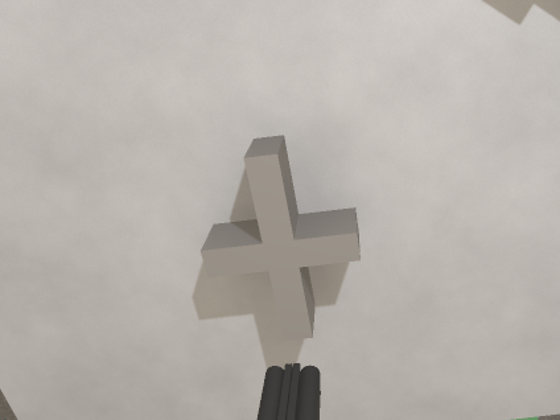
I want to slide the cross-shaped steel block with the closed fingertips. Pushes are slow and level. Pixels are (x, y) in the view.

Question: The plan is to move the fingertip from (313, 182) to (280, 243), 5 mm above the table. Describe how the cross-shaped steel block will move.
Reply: It slides along with almost no turn.
